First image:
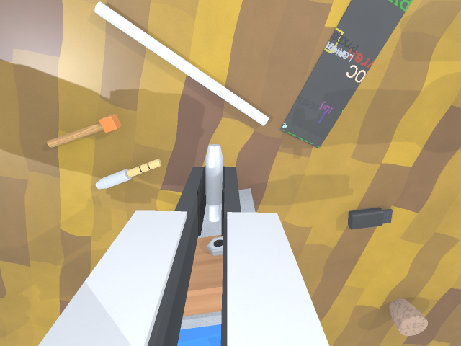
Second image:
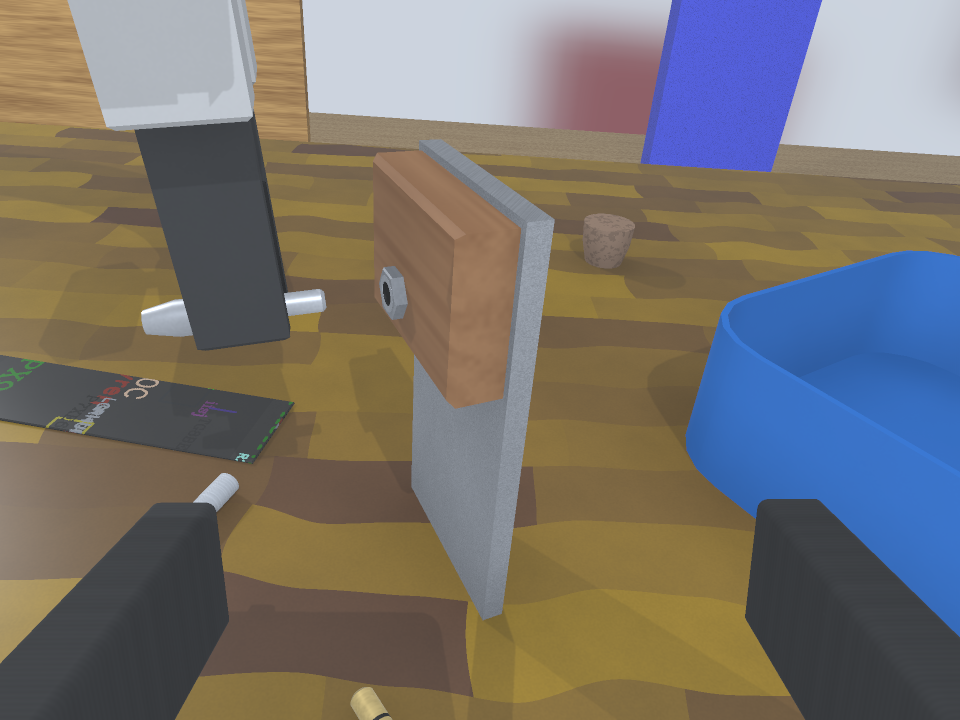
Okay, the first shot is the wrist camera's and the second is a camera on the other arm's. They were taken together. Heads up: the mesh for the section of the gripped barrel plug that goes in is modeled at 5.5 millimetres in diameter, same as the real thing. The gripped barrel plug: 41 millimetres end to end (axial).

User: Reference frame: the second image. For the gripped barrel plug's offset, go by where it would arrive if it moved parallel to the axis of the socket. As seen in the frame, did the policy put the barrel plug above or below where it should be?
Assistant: Above
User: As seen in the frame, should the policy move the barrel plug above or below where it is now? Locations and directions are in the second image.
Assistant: Below
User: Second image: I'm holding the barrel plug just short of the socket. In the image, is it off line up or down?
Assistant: up
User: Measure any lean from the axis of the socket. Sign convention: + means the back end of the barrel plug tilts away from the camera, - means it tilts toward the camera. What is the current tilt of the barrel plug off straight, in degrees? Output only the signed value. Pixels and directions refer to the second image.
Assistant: +12
